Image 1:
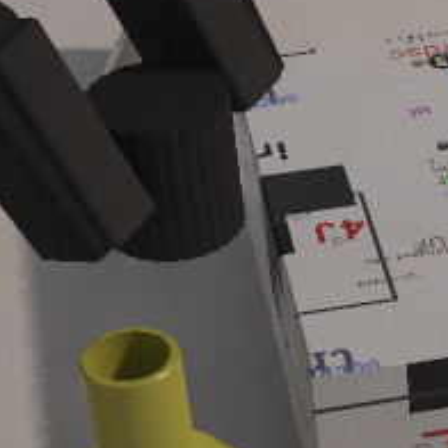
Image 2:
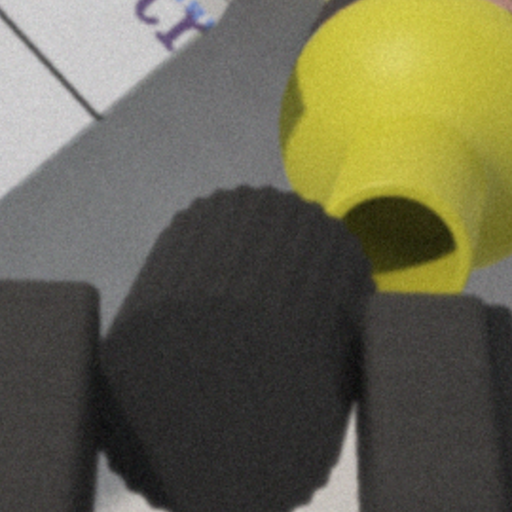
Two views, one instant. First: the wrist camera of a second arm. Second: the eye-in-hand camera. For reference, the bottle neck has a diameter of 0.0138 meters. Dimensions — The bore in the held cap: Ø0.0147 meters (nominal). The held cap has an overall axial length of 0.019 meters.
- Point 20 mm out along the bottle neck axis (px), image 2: (364, 364)
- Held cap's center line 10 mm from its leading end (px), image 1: (165, 157)
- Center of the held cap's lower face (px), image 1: (175, 222)
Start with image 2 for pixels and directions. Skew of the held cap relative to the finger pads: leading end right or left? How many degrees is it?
11 deg right
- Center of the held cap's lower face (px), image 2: (261, 292)
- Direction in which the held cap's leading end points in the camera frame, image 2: [0.23, -0.30, 0.93]
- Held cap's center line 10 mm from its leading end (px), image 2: (237, 353)
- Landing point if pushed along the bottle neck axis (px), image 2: (299, 199)
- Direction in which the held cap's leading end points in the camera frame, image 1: [0.03, 0.74, 0.67]
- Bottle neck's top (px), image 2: (393, 253)
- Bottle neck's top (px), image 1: (129, 355)
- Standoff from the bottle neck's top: 18.2 mm
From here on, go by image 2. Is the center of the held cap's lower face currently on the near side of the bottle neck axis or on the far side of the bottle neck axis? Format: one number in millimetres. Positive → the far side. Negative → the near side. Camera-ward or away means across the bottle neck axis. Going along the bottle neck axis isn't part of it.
-2.0
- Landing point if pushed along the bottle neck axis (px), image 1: (192, 332)
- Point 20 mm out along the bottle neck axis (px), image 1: (106, 233)
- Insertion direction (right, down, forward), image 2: [0.23, -0.30, 0.93]
